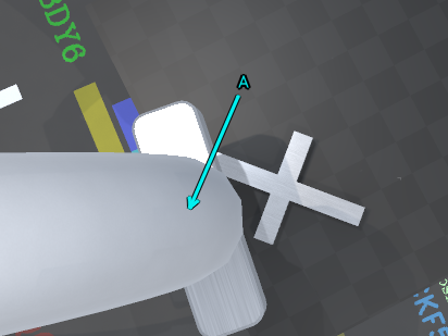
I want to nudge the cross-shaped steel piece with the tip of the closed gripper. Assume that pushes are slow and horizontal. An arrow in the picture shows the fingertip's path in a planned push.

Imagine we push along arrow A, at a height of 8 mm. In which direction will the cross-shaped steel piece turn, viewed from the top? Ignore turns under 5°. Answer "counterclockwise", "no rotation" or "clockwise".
counterclockwise
